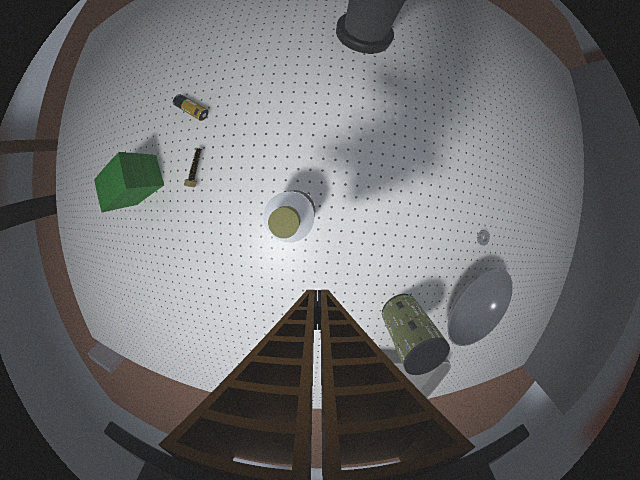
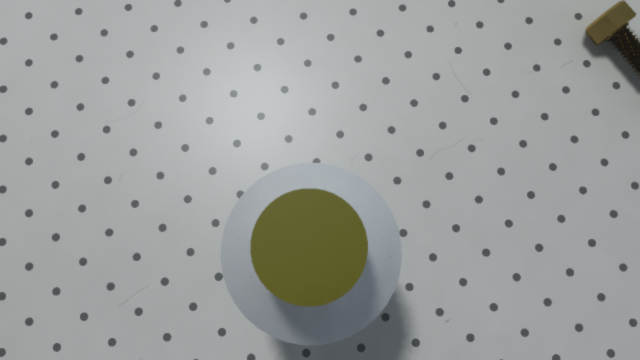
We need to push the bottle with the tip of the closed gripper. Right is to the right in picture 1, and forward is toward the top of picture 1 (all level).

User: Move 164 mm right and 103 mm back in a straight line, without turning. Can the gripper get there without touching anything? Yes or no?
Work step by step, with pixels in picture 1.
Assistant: Path of the gripper's tip: [317, 300] to [468, 366]
Height above the table: 172 mm to 172 mm
Nothing is in the way.
Answer: Yes
